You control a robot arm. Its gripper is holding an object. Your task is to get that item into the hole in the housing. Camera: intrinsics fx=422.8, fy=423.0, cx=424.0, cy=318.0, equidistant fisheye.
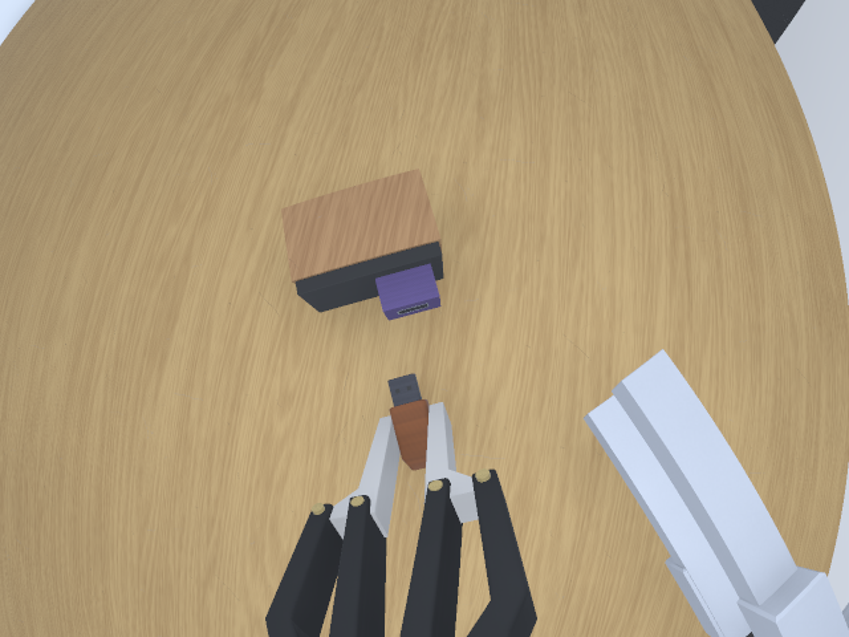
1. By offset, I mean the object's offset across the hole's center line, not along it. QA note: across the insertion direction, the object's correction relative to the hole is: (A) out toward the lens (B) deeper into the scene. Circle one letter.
A
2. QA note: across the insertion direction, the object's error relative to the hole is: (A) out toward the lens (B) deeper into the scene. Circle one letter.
B
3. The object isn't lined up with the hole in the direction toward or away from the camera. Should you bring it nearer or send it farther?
Nearer
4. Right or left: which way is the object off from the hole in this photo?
It's off to the left.
